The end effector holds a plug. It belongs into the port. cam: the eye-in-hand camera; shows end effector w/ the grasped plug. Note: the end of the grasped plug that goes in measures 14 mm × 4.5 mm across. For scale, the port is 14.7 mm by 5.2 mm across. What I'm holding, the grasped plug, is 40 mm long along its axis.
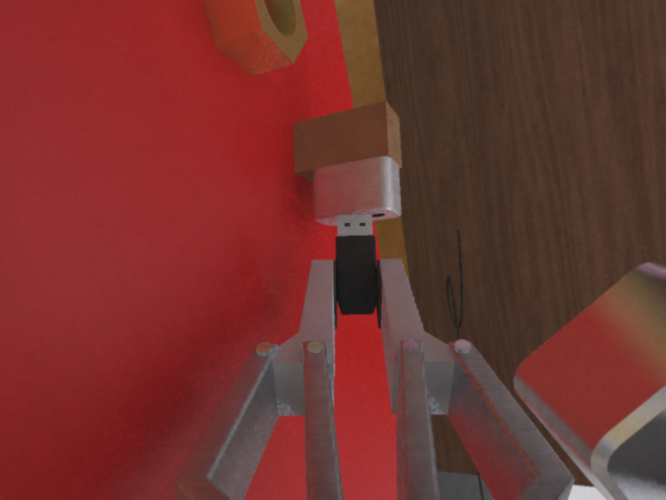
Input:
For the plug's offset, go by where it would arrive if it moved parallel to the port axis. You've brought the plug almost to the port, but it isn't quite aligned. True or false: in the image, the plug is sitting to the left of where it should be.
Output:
True

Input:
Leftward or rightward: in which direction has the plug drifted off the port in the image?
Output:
Leftward

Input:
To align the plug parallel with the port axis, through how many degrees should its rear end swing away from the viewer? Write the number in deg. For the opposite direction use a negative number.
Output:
-2

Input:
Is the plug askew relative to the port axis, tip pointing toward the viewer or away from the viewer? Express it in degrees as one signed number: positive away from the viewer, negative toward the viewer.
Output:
-2

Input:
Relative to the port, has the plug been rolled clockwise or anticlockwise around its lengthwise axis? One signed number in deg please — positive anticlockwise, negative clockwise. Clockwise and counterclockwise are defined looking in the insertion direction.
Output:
-24

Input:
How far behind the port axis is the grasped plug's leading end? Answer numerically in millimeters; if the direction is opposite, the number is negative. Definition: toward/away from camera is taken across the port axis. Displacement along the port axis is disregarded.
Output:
-14.1

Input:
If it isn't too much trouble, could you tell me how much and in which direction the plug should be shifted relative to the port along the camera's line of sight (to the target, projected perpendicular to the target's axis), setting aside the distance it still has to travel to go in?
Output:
14.1 mm away from the camera

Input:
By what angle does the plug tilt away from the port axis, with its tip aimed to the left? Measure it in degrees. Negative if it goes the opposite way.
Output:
0

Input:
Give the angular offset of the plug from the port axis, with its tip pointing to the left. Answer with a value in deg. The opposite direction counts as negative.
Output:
0
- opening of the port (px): (369, 216)
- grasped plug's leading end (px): (354, 215)
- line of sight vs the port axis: 77°
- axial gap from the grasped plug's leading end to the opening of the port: 2.6 mm
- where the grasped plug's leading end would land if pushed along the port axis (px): (354, 209)
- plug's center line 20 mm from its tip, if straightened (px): (356, 263)
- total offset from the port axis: 15.4 mm
